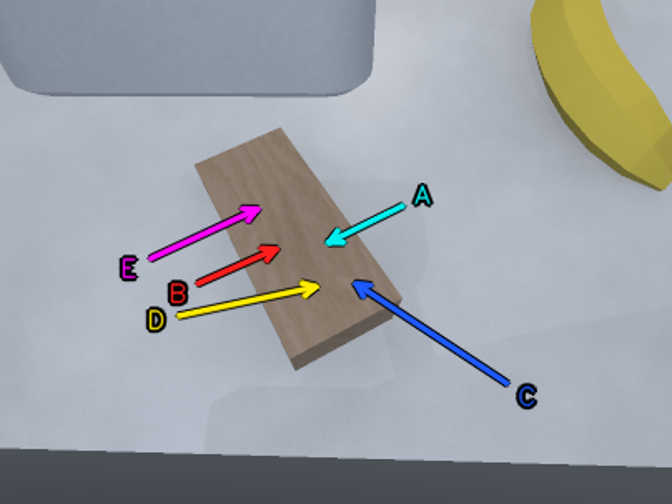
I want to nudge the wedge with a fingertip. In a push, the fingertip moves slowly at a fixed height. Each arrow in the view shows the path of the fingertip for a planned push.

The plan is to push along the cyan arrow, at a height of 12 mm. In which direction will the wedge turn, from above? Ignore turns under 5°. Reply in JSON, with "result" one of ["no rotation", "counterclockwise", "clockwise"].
{"result": "no rotation"}
